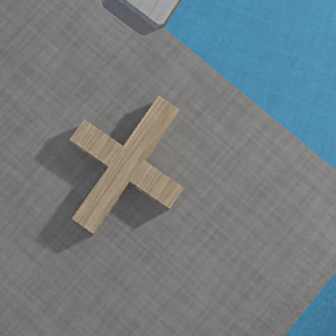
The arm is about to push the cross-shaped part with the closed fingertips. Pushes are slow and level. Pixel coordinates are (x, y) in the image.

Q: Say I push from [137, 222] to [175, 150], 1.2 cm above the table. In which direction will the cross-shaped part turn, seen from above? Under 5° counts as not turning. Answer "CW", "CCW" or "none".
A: CCW
